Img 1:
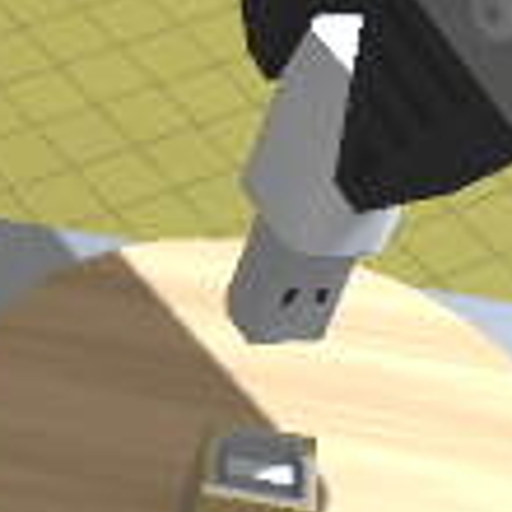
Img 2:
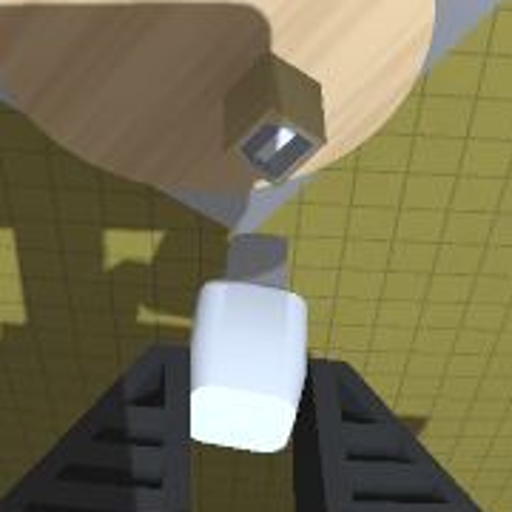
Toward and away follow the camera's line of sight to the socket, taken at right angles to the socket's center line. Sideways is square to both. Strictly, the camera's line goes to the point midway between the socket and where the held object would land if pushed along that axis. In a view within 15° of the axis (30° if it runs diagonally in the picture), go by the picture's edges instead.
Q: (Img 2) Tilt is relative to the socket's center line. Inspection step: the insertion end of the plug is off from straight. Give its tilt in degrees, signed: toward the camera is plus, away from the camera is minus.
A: -9°
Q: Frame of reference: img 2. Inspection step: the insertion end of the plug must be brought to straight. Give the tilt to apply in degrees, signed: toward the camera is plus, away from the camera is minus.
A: 9°
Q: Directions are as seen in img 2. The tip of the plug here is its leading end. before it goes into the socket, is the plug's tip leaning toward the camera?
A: no
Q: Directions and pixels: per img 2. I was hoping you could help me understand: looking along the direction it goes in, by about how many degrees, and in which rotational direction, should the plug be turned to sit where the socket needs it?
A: 27° clockwise
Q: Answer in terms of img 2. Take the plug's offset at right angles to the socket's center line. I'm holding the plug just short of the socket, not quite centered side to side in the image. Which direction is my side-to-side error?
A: Leftward.
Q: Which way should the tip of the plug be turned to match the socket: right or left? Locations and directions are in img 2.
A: Left
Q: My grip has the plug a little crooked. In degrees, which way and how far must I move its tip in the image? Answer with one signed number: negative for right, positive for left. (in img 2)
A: 3°
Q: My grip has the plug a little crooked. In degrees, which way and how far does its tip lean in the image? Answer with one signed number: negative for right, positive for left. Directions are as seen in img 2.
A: -3°
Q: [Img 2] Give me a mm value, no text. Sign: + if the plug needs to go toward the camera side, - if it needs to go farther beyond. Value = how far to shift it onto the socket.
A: 2.6
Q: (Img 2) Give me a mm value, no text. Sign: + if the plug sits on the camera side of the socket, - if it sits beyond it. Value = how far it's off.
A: -2.6
